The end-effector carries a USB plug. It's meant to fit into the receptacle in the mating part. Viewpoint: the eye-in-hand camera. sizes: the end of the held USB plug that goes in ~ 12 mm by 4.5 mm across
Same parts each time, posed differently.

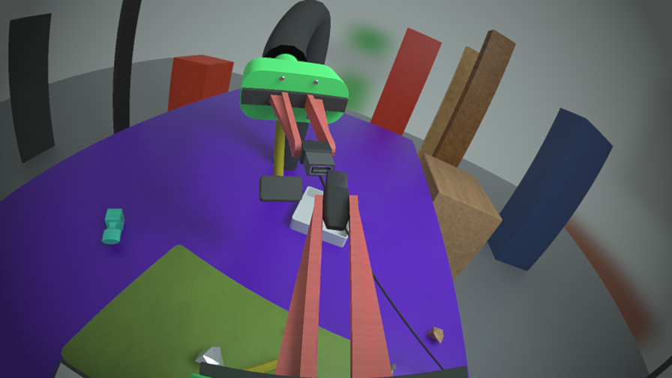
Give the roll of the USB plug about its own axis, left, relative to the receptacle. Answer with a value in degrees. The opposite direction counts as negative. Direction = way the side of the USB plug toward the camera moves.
0
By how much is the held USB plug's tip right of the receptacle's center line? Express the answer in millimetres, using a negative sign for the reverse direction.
8.3
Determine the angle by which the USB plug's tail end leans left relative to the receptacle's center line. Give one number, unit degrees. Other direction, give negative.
19

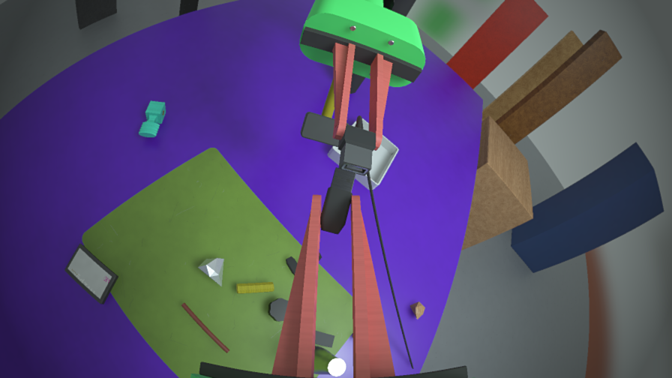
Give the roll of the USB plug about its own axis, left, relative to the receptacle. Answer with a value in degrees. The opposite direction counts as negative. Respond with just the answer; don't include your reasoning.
9
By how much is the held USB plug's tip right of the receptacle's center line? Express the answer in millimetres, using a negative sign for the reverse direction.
-5.3
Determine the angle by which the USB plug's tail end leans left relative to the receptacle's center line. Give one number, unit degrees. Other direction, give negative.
8
